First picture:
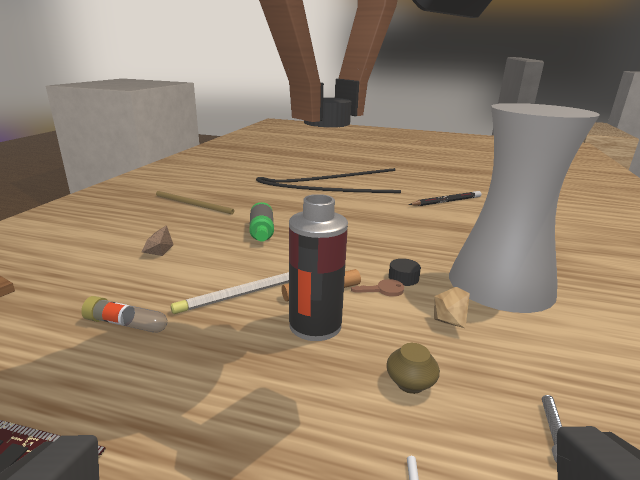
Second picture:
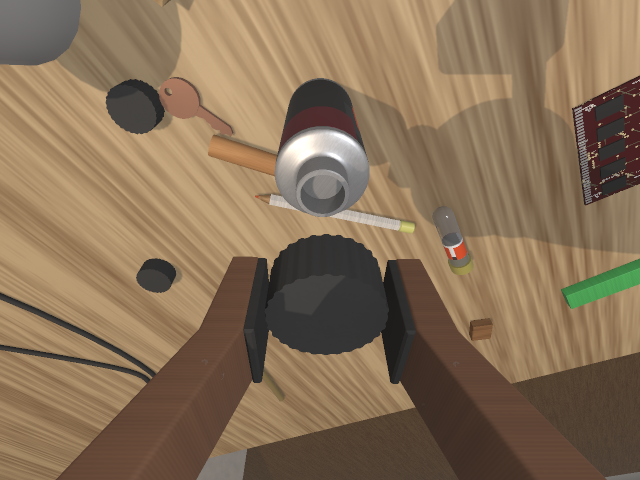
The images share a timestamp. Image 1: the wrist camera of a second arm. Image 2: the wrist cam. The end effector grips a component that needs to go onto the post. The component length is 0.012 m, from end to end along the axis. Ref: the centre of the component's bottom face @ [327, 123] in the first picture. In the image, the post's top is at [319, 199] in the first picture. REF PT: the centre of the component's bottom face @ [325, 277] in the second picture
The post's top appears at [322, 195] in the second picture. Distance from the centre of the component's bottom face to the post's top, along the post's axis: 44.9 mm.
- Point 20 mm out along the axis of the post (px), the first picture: [320, 166]
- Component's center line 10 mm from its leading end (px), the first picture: [327, 104]
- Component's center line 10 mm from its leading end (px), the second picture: [326, 311]
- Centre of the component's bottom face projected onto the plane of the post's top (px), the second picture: [322, 184]
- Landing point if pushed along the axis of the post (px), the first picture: [324, 201]
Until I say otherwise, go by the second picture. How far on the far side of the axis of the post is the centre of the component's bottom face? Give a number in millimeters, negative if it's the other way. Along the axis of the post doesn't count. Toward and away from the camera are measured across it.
-4
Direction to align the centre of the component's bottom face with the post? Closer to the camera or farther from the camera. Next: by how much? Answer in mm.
Farther, 4 mm
